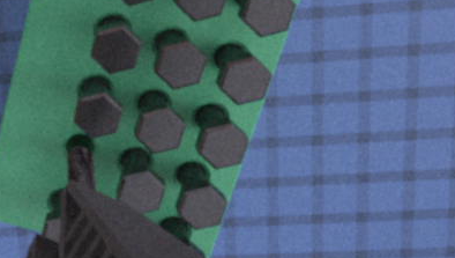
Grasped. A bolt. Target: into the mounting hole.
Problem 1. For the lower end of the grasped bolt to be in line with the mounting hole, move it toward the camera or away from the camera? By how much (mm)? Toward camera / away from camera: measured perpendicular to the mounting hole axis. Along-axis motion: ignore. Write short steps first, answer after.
Tip at [80, 157], mounting hole at [79, 148]
Gap along the axis ≈ 3.3 mm
Pushed straight in, it lands at [80, 151]
Its miss has a component of 3.4 px away from the camera
Scale that way ≈ 3.93 px/mm
Offset = 3.4 / 3.93 = 0.9 mm
=> 0.9 mm toward
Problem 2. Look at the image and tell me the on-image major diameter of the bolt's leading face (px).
25
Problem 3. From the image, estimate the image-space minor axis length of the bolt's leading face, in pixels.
23
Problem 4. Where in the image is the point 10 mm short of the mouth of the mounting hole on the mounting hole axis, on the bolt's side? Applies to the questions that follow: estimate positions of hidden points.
[80, 166]
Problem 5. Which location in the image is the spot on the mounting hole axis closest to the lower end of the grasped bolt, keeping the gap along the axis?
[80, 154]
